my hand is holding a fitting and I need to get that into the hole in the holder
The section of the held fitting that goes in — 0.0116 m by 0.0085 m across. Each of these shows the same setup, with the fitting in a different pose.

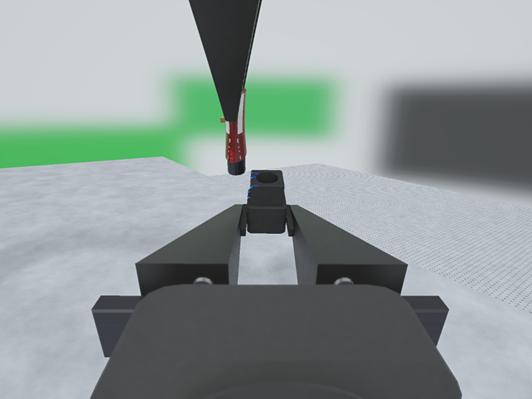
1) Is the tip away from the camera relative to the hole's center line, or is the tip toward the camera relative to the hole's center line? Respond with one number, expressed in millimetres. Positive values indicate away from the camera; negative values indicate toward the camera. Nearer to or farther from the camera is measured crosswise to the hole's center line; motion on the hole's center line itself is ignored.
6.8
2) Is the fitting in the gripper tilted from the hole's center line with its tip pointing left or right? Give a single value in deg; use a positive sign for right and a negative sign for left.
0
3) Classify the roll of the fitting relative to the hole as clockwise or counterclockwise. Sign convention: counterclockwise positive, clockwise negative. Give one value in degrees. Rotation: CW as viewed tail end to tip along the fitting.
0
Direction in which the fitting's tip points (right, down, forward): [-0.02, 0.89, 0.46]

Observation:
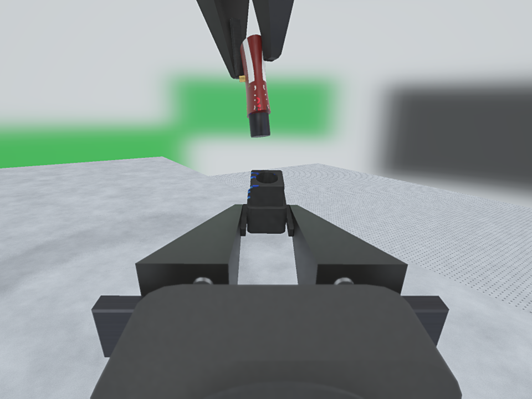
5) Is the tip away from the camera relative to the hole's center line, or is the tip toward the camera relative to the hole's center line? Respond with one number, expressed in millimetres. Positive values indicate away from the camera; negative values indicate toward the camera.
0.0
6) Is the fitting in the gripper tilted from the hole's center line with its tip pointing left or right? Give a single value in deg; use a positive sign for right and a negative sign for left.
7
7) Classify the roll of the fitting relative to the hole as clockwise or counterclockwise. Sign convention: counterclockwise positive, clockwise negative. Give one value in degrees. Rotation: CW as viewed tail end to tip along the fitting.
8
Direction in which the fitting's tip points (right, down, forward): [0.09, 0.99, 0.14]

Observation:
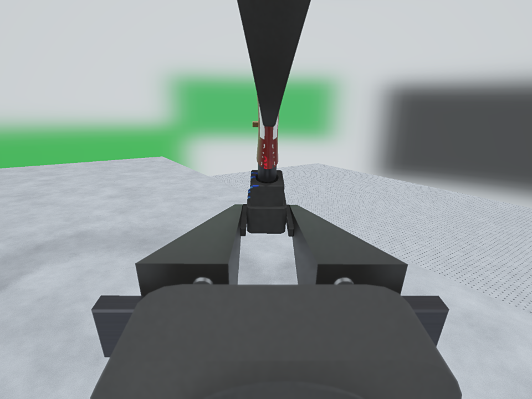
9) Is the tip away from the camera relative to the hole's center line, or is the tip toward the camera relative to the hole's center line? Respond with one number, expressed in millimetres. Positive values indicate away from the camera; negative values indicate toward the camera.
0.0
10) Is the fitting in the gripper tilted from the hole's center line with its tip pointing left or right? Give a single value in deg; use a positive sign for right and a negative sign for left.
0
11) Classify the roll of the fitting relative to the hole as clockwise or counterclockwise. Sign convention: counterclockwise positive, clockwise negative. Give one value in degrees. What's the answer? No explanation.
0
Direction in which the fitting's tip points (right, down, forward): [-0.02, 0.89, 0.46]

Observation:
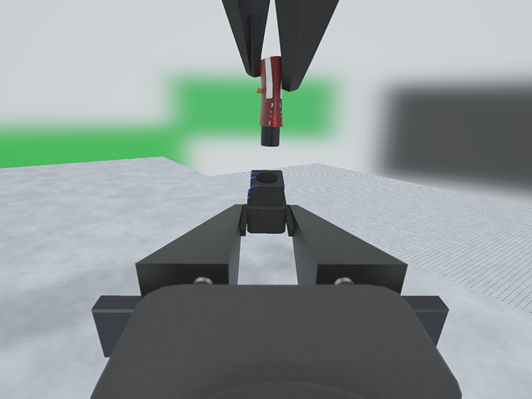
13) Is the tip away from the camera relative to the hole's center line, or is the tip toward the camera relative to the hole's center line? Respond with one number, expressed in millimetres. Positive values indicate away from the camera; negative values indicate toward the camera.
9.1
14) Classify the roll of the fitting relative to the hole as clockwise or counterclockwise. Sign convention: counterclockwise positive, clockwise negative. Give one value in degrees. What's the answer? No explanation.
10
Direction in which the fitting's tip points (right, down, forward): [-0.02, 0.96, 0.28]

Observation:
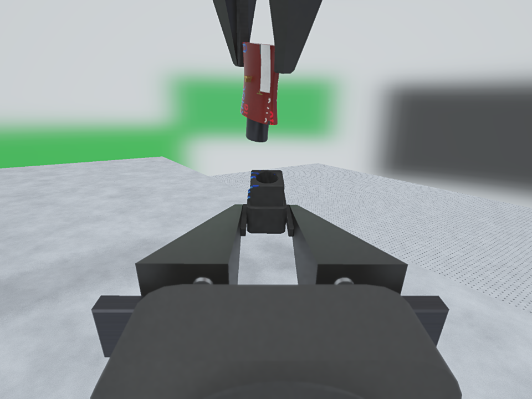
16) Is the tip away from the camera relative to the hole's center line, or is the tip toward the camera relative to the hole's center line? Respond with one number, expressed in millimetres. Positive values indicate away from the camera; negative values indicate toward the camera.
-0.1
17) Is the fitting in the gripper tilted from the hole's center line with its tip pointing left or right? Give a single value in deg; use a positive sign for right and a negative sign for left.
-3
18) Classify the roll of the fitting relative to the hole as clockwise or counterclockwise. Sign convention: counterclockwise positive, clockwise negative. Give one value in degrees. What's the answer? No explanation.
30
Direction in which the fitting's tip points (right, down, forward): [-0.07, 0.88, 0.47]

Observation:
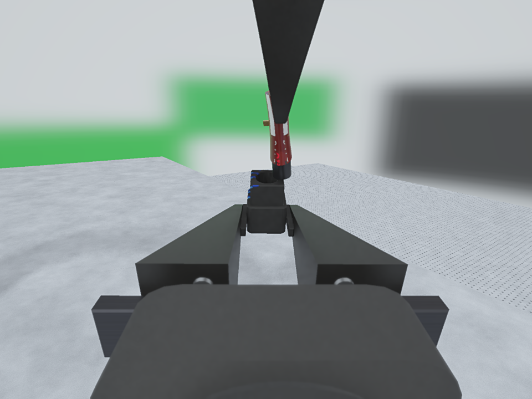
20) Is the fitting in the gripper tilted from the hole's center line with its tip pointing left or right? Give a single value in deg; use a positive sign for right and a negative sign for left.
6
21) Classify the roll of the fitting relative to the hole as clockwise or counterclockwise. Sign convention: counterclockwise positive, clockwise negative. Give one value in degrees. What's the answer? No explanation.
-3
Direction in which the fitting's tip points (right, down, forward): [0.08, 0.91, 0.41]

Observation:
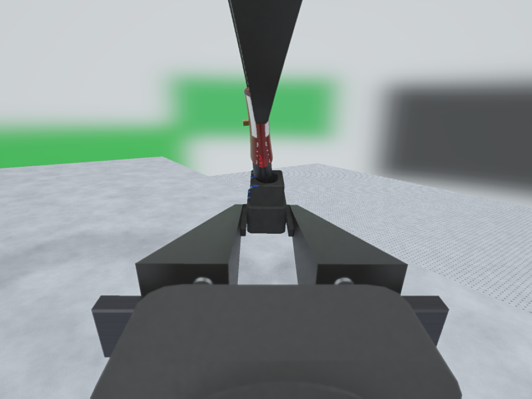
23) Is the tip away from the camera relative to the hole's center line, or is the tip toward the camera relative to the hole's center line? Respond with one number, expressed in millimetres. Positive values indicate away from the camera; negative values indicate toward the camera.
-0.1
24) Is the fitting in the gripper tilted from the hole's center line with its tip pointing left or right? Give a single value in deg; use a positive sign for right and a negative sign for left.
5
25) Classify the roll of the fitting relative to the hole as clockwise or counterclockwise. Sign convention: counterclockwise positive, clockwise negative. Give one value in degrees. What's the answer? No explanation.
4
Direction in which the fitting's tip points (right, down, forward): [0.06, 0.86, 0.50]

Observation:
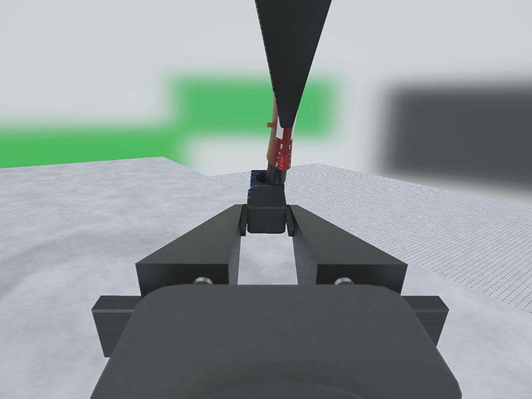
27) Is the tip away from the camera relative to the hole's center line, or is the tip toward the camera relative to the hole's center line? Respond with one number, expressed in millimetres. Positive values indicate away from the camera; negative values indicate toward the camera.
-4.3
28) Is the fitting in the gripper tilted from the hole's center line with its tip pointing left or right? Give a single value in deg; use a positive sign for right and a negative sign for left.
-5
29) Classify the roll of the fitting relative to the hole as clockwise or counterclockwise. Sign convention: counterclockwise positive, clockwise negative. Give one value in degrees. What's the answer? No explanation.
7
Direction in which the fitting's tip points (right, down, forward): [-0.11, 0.91, 0.40]
